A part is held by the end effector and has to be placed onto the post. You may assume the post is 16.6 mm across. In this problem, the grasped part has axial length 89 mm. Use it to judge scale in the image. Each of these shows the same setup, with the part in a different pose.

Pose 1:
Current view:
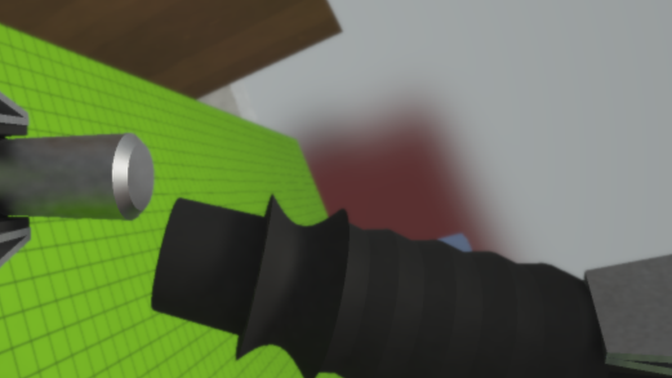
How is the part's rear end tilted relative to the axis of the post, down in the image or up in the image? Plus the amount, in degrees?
down, 11°
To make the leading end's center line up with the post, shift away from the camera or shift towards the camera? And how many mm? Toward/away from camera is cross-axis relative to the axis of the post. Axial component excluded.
towards, 4.5 mm
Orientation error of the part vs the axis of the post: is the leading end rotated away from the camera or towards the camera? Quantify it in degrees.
towards, 14°
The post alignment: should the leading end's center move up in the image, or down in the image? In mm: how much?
up, 14.2 mm
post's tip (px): [141, 176]

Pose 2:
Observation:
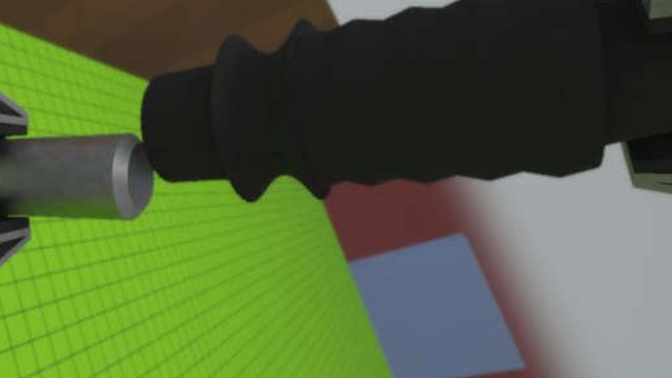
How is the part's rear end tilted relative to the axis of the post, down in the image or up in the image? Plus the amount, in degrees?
up, 4°
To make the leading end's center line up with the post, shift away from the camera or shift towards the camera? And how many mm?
towards, 9.9 mm
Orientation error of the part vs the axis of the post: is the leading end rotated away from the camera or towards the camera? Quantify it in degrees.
away, 7°
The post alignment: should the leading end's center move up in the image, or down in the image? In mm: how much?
down, 9.1 mm
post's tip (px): [141, 176]

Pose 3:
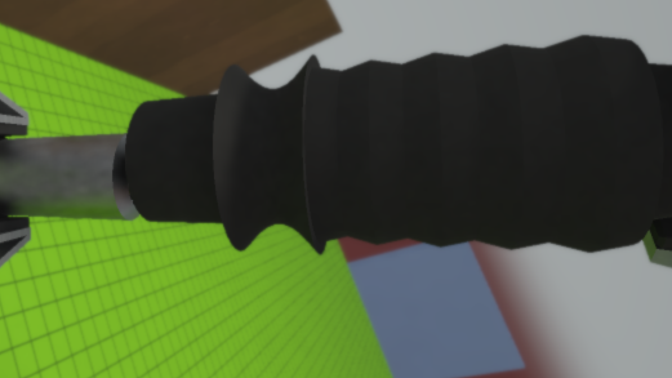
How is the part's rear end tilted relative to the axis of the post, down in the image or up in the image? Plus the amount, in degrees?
up, 1°
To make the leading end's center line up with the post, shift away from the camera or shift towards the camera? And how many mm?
away, 2.4 mm
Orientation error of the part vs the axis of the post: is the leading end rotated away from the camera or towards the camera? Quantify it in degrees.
away, 1°
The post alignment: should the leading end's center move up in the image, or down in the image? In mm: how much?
down, 2.8 mm
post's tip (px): [141, 176]

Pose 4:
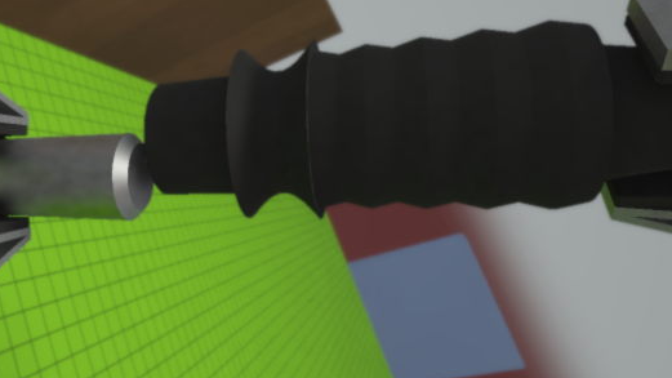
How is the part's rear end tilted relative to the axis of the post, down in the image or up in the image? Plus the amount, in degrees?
up, 1°
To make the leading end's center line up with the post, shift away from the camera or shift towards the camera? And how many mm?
towards, 7.8 mm
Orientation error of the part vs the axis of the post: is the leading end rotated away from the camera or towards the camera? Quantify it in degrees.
0°
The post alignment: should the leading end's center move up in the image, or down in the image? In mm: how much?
down, 7.1 mm
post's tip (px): [141, 176]

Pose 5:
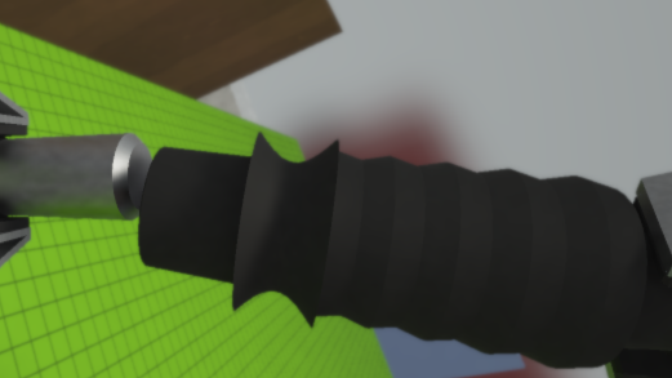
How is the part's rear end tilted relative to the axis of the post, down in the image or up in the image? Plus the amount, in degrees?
down, 8°
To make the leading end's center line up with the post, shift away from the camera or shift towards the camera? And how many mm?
away, 1.7 mm
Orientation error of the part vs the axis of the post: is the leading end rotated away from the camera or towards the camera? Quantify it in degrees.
towards, 8°
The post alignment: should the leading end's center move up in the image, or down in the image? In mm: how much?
up, 5.4 mm
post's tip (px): [141, 176]
